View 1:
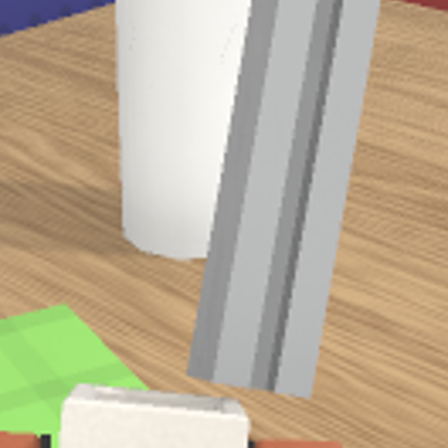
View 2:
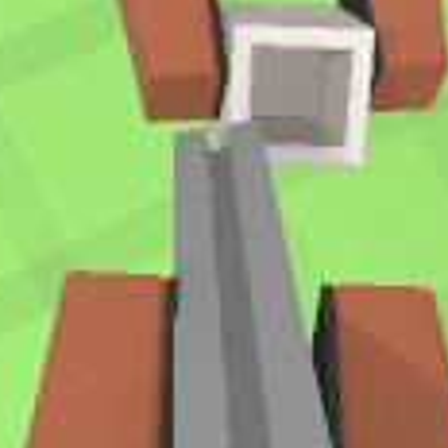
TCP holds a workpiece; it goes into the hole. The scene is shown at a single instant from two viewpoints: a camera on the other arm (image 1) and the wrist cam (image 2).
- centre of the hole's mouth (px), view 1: (157, 398)
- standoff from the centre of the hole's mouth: 1.3 mm
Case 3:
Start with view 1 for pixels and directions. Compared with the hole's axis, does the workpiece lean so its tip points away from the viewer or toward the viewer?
toward
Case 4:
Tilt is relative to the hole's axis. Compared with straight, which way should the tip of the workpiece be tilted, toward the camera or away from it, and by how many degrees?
Away from the camera, 3.0°
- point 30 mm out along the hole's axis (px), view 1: (189, 77)
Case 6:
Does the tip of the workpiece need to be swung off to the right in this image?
Yes.
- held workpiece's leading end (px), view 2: (223, 166)
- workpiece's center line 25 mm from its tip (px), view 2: (230, 229)
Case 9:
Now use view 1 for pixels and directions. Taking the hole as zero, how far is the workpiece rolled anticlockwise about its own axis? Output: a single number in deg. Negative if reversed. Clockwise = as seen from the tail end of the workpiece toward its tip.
13.4
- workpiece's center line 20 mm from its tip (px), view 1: (281, 188)
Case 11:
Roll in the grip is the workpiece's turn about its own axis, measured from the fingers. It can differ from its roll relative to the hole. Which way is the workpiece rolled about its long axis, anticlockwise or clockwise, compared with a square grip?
anticlockwise
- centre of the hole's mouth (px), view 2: (301, 98)
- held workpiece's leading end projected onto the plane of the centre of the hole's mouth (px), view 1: (245, 399)
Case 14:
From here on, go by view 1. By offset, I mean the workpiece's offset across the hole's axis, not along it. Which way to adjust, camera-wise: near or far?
Near.
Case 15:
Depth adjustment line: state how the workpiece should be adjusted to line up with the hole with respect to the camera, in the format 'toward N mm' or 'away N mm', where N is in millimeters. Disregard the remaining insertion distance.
toward 8.6 mm
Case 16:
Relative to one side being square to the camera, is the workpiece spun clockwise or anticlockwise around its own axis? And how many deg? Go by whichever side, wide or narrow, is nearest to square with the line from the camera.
anticlockwise, 17.4 degrees
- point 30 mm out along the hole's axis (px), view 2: (346, 149)
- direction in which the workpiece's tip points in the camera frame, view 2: [-0.01, -0.26, 0.96]
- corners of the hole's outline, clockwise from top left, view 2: (255, 47), (353, 51), (346, 147), (249, 144)
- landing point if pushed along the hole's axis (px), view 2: (222, 164)
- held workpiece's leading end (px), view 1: (246, 386)
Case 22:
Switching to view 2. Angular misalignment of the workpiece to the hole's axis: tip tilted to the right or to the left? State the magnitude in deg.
right, 4.2 degrees
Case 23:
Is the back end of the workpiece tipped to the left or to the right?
left
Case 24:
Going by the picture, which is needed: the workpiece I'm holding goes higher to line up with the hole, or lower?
higher
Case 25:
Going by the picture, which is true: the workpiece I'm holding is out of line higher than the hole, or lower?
lower
